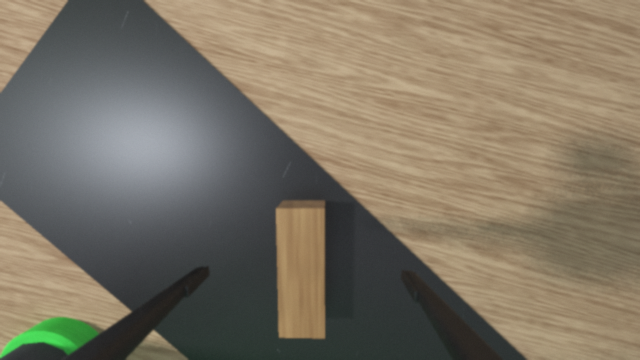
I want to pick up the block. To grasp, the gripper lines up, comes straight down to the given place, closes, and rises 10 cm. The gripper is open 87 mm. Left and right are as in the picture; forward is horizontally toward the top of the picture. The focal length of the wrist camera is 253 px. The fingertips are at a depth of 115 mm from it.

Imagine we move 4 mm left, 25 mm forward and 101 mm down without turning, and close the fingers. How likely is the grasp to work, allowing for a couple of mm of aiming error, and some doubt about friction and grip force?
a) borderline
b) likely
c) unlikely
c

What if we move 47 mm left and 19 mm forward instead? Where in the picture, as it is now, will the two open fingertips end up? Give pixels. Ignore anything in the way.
(105, 229) and (296, 232)

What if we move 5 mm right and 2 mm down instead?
(221, 268) and (410, 272)

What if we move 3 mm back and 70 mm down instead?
(253, 230) and (373, 231)

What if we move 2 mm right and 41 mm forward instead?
(210, 180) and (409, 182)
